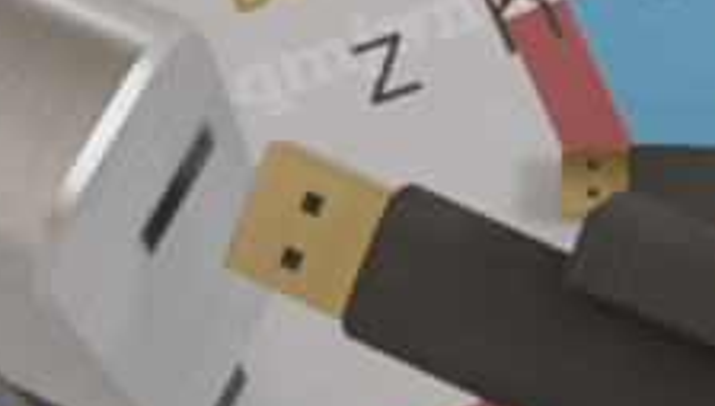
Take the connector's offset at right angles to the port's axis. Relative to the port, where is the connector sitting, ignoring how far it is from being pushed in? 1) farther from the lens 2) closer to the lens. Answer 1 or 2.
2
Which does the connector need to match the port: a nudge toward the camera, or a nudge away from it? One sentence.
It needs a nudge away from the camera.
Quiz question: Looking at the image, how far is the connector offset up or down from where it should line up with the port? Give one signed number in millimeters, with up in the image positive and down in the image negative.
+1.7 mm
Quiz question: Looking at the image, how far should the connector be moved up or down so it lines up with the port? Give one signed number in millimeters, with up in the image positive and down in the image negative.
-1.7 mm
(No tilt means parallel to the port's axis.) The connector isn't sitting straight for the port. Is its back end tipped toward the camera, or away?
Away
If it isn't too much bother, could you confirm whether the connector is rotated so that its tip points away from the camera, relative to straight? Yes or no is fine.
No
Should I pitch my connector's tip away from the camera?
Yes.
